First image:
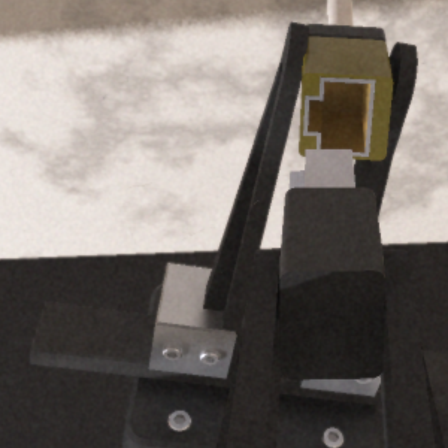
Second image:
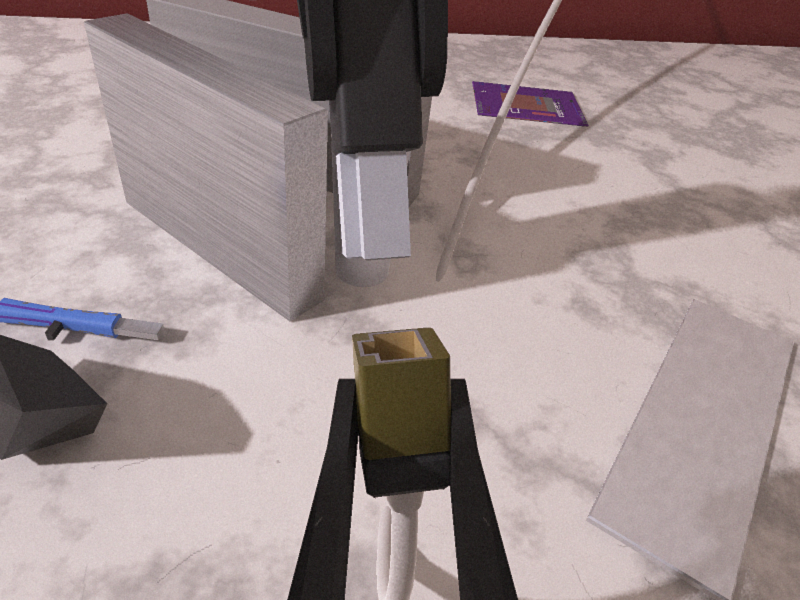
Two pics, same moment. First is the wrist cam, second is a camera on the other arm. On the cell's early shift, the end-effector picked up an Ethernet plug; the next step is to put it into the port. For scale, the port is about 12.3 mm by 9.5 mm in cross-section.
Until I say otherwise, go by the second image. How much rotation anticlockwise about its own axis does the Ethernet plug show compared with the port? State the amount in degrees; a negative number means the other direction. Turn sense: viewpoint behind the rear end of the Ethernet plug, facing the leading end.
3
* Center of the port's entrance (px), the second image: [398, 345]
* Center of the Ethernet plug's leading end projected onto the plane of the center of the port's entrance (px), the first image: [328, 135]
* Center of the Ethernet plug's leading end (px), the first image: [328, 185]
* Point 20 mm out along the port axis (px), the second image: [393, 223]
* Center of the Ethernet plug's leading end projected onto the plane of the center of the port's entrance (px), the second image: [385, 353]
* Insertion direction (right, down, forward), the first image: [-0.04, -0.43, 0.90]
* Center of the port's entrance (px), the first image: [345, 117]
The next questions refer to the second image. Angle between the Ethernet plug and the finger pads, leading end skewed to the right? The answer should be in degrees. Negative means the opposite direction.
-1
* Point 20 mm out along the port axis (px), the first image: [347, 180]
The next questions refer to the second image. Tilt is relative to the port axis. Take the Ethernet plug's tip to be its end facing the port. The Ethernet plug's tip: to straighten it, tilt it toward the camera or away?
Away, by 5°.
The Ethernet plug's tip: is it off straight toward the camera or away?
Toward, by 5°.
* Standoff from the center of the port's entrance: 16 mm
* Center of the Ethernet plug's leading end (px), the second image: [381, 254]
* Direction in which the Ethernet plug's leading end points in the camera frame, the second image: [0.05, 0.98, 0.19]
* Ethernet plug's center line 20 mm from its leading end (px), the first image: [330, 253]
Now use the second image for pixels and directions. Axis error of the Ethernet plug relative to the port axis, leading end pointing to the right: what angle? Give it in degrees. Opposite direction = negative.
0
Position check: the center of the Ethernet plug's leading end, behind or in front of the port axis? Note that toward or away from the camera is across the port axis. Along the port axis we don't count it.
In front
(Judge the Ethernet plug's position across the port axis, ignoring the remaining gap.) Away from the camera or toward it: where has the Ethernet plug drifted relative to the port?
Toward it
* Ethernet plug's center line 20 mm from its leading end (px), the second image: [373, 116]
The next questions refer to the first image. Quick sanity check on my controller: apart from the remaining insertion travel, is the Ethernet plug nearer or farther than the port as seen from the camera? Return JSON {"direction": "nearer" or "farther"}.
{"direction": "farther"}
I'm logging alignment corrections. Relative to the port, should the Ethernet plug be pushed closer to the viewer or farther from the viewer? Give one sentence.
It should be pushed closer to the viewer.
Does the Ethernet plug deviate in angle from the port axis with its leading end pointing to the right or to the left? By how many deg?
1 degree left
